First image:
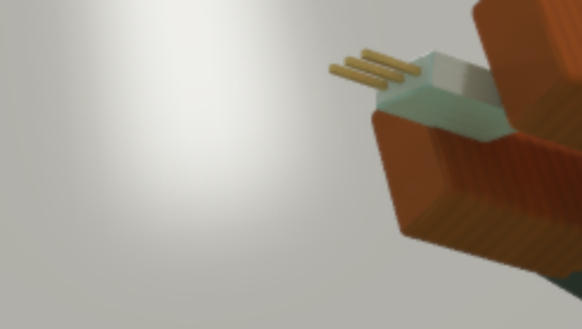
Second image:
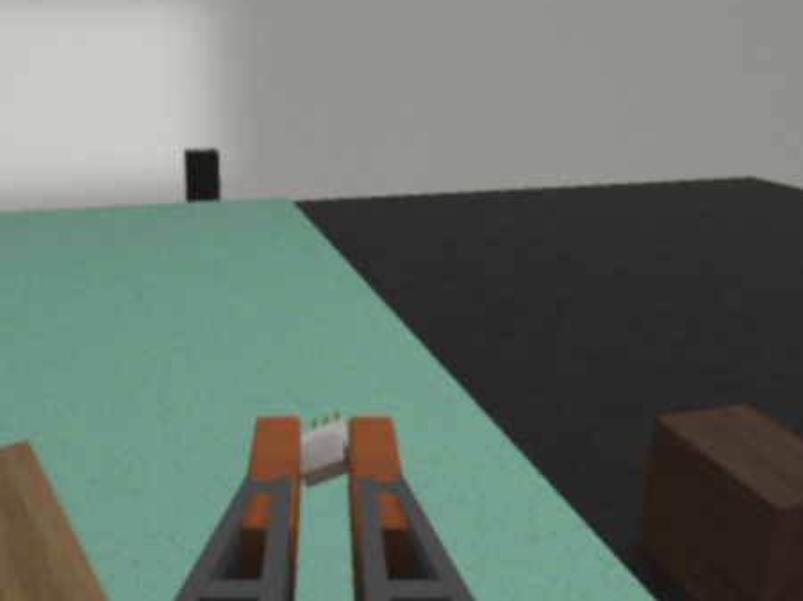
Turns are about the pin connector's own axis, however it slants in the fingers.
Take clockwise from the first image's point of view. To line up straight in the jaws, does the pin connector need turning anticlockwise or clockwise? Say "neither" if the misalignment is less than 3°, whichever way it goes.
anticlockwise
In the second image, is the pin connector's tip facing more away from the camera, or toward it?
away
